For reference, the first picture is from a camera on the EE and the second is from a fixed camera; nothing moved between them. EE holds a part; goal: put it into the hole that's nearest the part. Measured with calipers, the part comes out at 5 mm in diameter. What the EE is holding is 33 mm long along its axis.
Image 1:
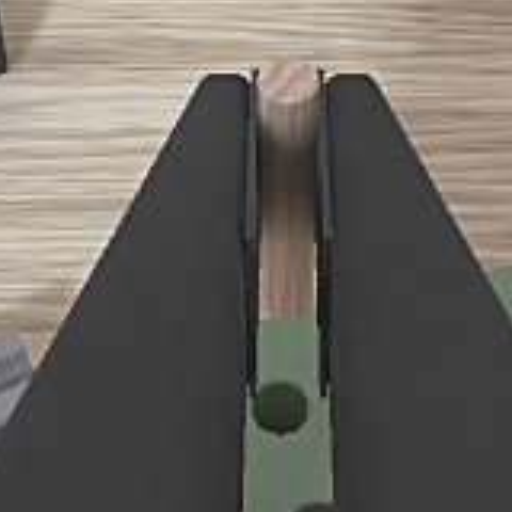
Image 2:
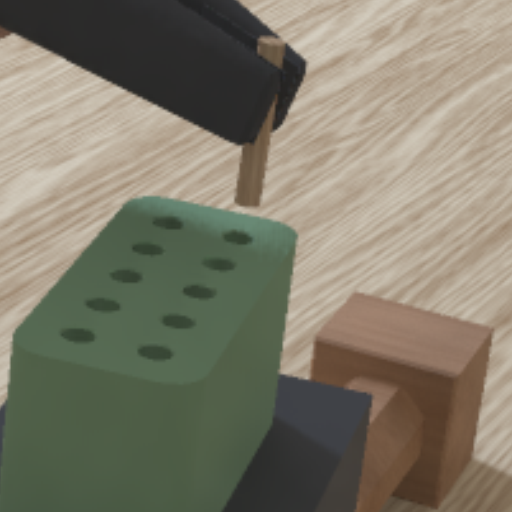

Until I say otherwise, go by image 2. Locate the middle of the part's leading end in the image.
(247, 203)
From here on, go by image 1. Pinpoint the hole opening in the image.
(280, 406)
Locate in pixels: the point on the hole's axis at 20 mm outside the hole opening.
(290, 306)
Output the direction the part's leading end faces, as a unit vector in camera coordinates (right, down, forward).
[0.00, 0.61, 0.80]
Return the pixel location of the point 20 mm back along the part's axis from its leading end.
(288, 176)
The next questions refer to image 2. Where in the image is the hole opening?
(219, 263)
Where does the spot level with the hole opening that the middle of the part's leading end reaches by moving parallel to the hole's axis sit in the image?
(238, 270)
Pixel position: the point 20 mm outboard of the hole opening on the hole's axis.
(230, 168)
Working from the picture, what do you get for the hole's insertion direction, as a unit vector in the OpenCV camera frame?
[-0.10, 0.93, 0.35]
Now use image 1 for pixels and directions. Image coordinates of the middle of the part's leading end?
(288, 299)
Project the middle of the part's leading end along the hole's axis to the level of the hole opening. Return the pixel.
(281, 369)
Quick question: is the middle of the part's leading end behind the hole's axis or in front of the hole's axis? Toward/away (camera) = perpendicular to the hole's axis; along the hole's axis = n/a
behind
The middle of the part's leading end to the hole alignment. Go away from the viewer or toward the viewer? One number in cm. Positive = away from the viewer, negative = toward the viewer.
-0.45
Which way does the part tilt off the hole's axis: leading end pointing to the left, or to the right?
right
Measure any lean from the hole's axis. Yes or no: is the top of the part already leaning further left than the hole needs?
yes
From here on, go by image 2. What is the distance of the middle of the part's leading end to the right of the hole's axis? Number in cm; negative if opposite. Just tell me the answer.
0.39
